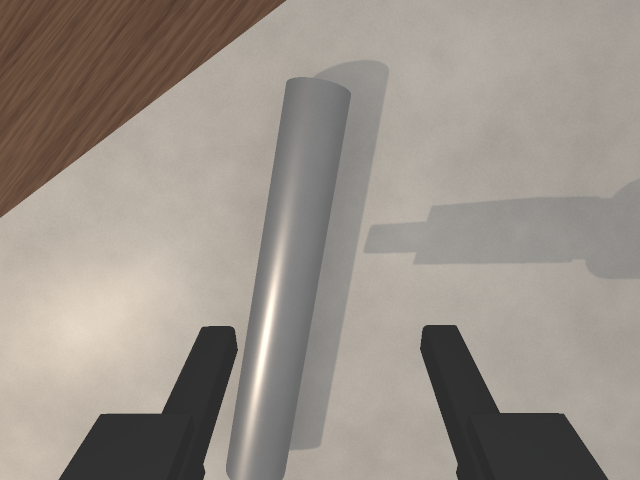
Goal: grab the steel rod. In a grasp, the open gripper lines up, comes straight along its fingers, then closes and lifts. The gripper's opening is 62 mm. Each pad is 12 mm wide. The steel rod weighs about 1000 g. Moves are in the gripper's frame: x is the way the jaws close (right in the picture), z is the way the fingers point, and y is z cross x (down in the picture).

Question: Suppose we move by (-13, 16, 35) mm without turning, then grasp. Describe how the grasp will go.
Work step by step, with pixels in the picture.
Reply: Open fingertips: (230, 313) and (370, 312)
Their height above the table: 29 mm
Way in: clear.
The fingers overlap it by 3 mm from their tips.
They meet a corner or a slope.
That's too steep for friction to hold.
Answer: It slips out as the fingers close.
